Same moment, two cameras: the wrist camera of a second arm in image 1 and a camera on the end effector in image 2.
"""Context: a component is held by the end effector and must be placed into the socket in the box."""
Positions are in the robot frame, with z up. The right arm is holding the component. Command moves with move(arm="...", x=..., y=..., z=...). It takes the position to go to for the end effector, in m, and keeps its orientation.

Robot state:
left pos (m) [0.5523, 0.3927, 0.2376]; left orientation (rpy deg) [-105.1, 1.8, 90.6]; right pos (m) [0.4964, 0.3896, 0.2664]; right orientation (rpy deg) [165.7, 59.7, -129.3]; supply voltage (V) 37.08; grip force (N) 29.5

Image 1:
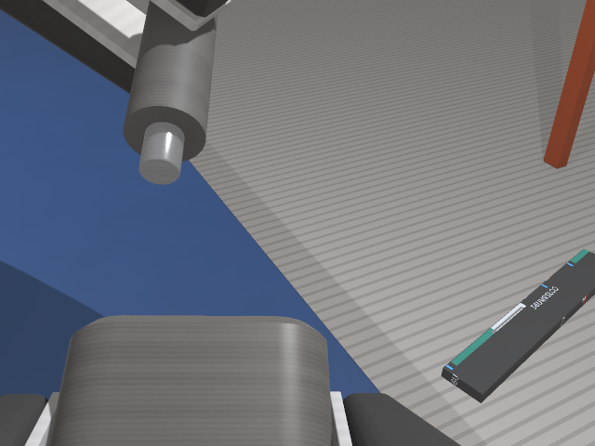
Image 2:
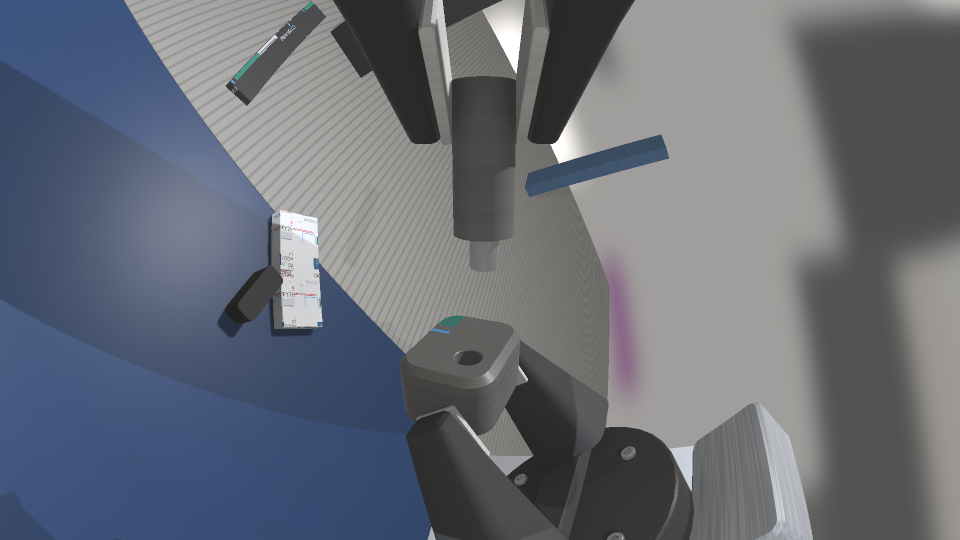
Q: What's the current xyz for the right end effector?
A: [0.4964, 0.3896, 0.2664]
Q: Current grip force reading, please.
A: 29.5 N
